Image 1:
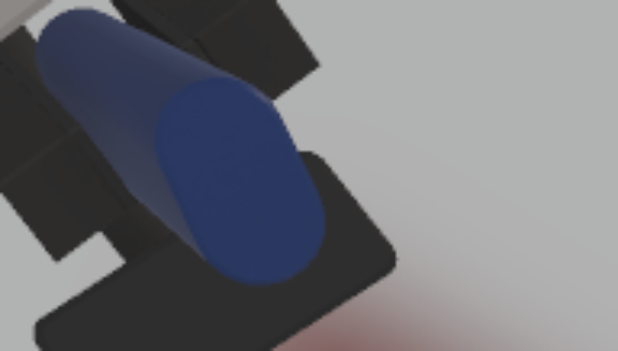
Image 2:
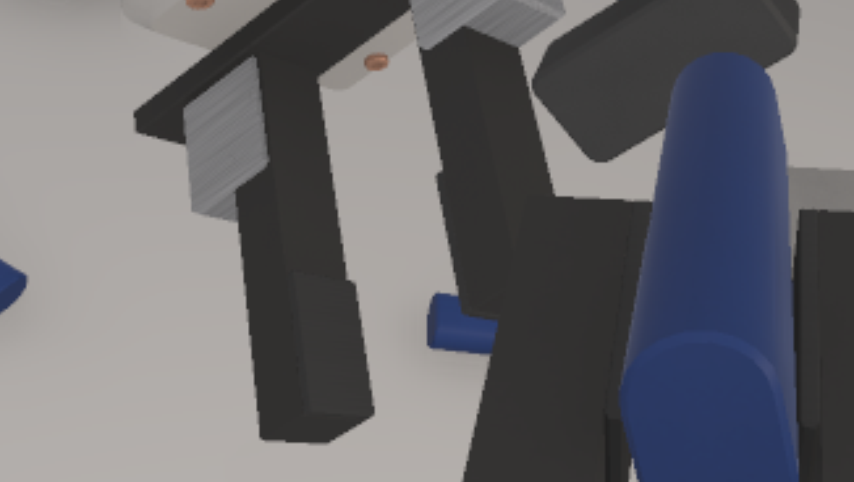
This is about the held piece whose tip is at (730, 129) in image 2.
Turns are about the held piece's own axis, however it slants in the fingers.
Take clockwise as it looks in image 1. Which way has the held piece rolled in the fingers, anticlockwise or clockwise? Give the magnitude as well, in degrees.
clockwise, 13 degrees
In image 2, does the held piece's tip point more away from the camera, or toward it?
away
